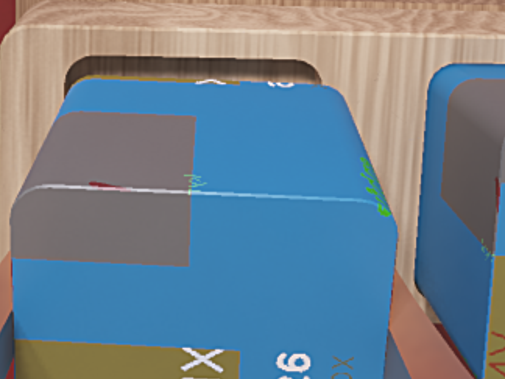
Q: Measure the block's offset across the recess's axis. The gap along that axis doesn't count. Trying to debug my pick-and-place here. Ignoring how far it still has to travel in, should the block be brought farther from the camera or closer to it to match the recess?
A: Farther

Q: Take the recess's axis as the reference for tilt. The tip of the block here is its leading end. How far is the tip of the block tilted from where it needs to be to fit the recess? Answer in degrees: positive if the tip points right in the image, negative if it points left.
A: +6°

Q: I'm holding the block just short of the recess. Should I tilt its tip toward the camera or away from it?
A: Away from the camera.

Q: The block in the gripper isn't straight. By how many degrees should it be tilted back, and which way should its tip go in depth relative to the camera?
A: 5°, tip away from the camera

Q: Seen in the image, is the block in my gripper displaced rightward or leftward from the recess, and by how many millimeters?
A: Rightward, 2.0 mm

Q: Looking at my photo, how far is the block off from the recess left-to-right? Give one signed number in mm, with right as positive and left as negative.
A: +2.0 mm
